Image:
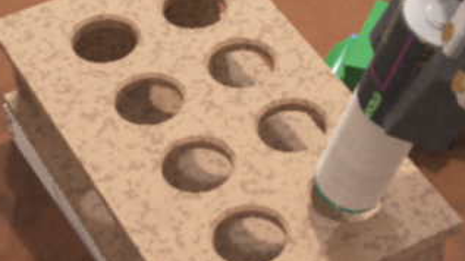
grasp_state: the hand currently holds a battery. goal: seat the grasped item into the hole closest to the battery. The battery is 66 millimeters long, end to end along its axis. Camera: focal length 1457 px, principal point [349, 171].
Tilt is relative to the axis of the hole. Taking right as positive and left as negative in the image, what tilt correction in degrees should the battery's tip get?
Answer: 17°
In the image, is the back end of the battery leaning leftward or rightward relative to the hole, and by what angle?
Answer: Rightward, 17°
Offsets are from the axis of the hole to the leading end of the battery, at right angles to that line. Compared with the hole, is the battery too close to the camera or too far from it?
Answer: Too close
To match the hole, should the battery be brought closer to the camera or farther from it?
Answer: Farther
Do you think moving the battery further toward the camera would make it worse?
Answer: Yes
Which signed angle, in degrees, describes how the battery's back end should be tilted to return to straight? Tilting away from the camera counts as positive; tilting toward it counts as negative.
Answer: +6°
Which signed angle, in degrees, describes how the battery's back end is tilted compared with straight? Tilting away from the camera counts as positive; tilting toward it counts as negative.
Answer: -6°
